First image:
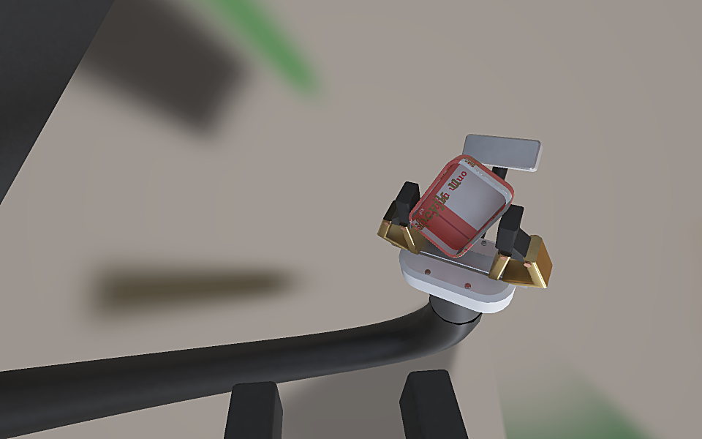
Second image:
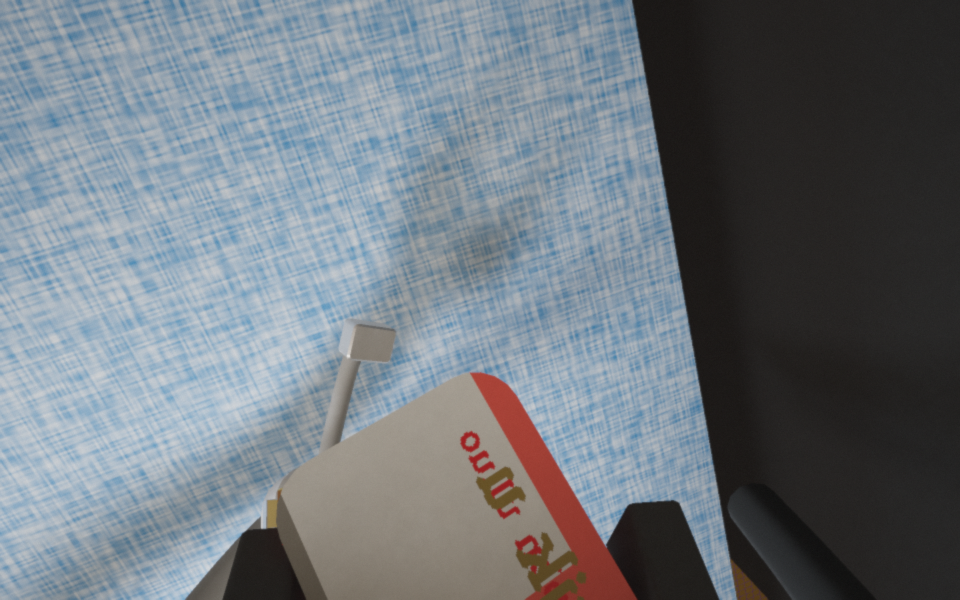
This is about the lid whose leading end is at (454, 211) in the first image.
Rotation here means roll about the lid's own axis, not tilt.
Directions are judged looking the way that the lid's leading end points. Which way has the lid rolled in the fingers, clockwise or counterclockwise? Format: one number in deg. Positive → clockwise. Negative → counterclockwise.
-27.3

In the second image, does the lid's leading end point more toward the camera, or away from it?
Away

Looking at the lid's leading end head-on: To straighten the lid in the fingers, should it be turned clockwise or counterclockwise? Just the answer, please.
Counterclockwise

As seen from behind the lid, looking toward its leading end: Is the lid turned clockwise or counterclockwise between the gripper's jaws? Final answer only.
Counterclockwise
